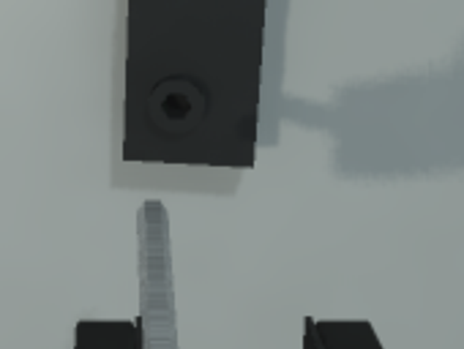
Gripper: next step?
Tilt the held part's tail end 7 deg to the left and 9 deg toward the viewer, pivoting on its tip. Shift the held part 1.8 mm to the right and 8.0 mm toward the viewer. Then guide it straight in.
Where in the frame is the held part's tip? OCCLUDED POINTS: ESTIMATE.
(152, 211)
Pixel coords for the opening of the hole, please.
(176, 106)
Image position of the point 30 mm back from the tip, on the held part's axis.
(157, 305)
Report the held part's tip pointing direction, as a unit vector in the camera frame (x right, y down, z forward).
[0.00, -0.46, 0.89]
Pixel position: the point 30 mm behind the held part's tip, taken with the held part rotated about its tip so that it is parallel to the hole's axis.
(140, 280)
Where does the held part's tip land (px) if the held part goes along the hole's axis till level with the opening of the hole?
(163, 137)
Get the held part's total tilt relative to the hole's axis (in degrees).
11 deg
